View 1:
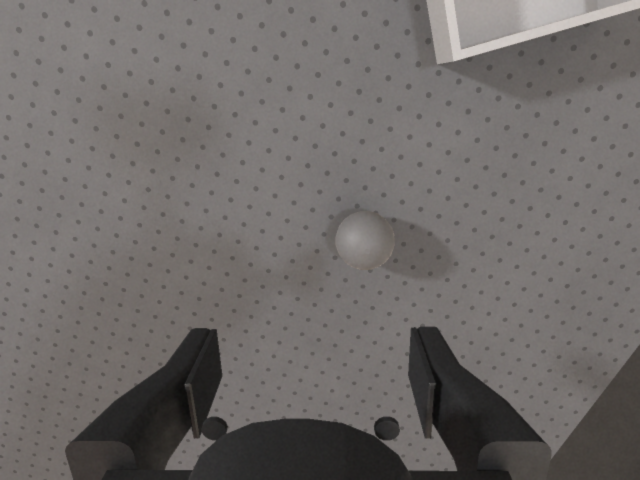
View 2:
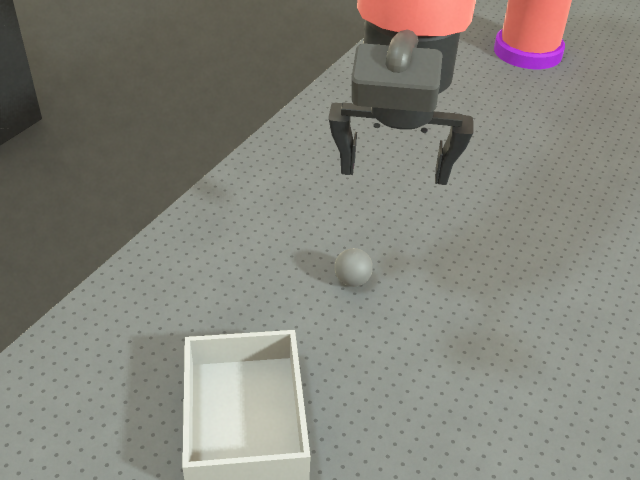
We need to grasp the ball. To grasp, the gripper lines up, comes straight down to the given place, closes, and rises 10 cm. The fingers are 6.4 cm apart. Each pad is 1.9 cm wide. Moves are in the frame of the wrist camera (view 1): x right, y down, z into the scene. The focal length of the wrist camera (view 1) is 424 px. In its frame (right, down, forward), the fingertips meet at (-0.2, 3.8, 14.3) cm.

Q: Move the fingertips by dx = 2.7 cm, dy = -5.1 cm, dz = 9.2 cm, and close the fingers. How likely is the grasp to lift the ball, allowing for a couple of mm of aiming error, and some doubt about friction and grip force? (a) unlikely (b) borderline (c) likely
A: b

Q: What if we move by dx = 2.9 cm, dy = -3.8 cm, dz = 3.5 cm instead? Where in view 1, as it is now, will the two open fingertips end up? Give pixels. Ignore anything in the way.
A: (308, 241) and (460, 239)

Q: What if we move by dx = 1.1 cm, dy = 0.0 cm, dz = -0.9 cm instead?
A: (247, 359) and (450, 358)
